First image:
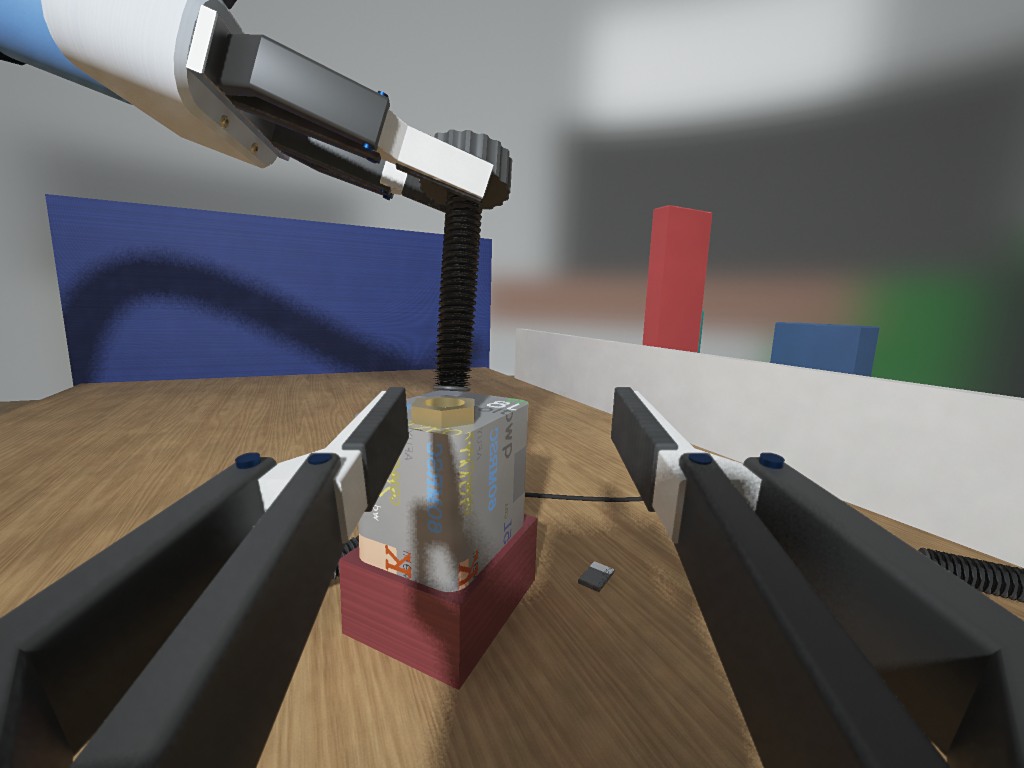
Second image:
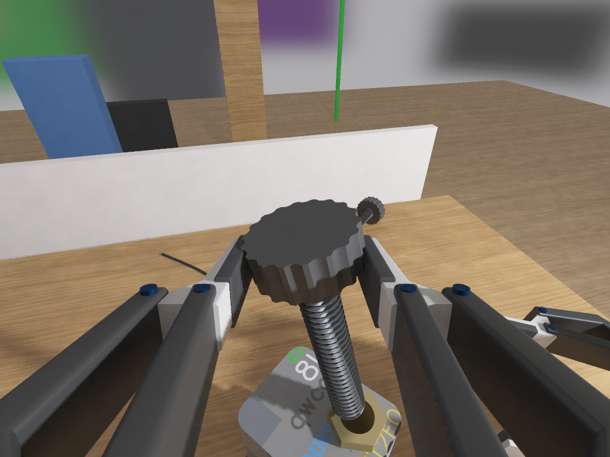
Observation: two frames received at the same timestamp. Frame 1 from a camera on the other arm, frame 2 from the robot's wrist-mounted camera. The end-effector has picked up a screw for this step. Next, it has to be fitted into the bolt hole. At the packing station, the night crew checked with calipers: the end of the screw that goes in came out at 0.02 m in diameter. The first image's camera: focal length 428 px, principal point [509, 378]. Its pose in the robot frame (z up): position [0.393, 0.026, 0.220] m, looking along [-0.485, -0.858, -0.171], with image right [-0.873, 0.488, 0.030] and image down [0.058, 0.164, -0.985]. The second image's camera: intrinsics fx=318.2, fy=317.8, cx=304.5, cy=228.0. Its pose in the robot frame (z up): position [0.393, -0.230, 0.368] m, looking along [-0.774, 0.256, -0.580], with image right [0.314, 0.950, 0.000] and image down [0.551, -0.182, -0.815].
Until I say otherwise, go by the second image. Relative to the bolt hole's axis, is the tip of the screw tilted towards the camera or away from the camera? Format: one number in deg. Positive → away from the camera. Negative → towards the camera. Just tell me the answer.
-0.2
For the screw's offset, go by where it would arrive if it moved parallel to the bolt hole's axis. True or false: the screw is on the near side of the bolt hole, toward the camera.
False
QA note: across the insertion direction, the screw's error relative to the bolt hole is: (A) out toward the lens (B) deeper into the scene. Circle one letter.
B
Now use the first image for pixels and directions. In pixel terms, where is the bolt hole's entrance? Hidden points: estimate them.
[444, 402]
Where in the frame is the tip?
[451, 390]
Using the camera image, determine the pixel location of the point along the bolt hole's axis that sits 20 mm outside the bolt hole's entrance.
[444, 362]
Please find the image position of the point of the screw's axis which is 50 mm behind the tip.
[458, 294]
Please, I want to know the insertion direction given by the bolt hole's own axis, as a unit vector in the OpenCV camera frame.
[-0.03, 0.98, 0.17]
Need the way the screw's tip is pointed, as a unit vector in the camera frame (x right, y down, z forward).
[-0.06, 1.00, -0.06]
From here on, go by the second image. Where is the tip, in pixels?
[348, 403]
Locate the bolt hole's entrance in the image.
[357, 414]
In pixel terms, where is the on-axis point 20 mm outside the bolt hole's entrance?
[360, 397]
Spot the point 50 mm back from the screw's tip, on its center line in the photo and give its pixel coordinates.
[333, 349]
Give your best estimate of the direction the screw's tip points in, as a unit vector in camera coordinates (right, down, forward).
[0.22, 0.83, 0.50]
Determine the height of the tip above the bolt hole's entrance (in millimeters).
5 mm
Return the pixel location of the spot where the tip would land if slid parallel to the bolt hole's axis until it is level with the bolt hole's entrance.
[347, 407]
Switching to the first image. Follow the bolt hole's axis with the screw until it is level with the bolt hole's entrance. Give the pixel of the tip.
[451, 400]
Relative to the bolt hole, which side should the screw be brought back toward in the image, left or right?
Left
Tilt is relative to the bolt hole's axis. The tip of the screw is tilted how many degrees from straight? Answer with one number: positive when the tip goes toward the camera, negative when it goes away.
+13.2°
